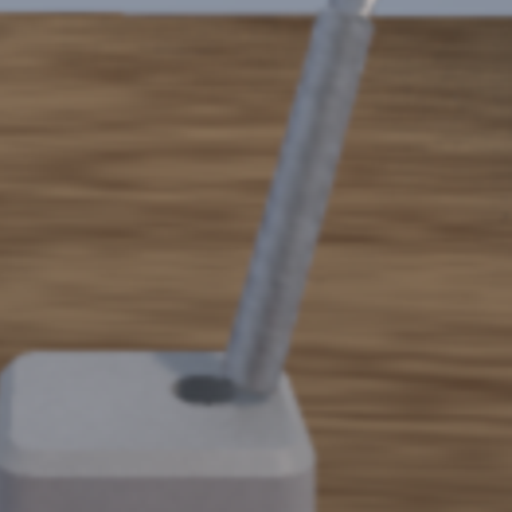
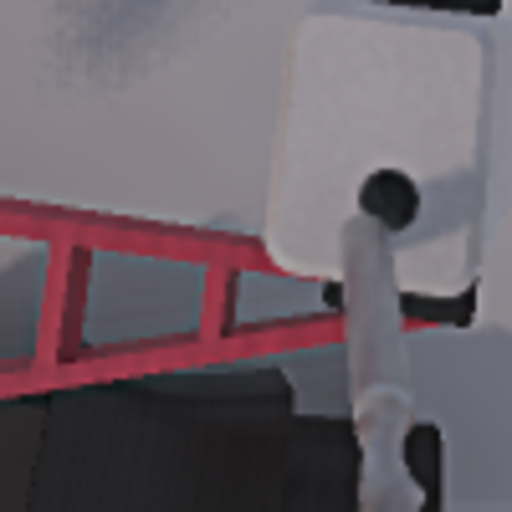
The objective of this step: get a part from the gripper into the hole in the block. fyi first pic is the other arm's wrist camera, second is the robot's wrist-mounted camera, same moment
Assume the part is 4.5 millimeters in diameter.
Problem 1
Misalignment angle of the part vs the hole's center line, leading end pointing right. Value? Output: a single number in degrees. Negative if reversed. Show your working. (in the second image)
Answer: Leading end at [364, 236]
30 mm back along its center line: [384, 421]
If it were straight, that would be at [319, 281]
The difference has a component of 60.4 px right
At about 13.64 px/mm, that's 60.4 / 13.64 = 4.4 mm
Its tail end leans asin(4.4 / 30) = 8° that way, so its leading end points left
Answer: -8

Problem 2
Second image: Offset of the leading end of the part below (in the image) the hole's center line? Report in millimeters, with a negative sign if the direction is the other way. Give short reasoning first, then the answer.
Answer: Leading end at [364, 236], hole at [388, 200]
Gap along the axis ≈ 1.0 mm
Pushed straight in, it lands at [365, 235]
Its miss has a component of 34.8 px toward the bottom of the picture
Scale that way ≈ 12.27 px/mm
Offset = 34.8 / 12.27 = 2.8 mm
Answer: 2.8

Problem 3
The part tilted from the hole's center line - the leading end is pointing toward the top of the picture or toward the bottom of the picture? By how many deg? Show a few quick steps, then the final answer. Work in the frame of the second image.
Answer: Leading end at [364, 236]
30 mm back along its center line: [384, 421]
If it were straight, that would be at [319, 281]
The difference has a component of 141.9 px toward the bottom of the picture
At about 15.06 px/mm, that's 141.9 / 15.06 = 9.4 mm
Its tail end leans asin(9.4 / 30) = 18° that way, so its leading end points toward the top of the picture
Answer: Up, 18°
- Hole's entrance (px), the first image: [204, 390]
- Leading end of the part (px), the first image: [246, 387]
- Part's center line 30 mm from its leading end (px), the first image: [349, 6]
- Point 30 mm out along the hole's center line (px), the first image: [205, 4]
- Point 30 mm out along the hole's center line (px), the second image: [348, 238]
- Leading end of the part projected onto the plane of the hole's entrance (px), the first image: [246, 400]

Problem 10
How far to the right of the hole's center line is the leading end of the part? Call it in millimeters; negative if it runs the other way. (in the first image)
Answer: 3.2

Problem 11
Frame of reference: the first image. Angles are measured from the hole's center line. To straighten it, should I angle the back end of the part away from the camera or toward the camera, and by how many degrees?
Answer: Toward the camera, 13 degrees

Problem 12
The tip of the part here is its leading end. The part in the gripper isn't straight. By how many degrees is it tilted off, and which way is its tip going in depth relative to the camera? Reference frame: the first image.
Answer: 13°, tip toward the camera
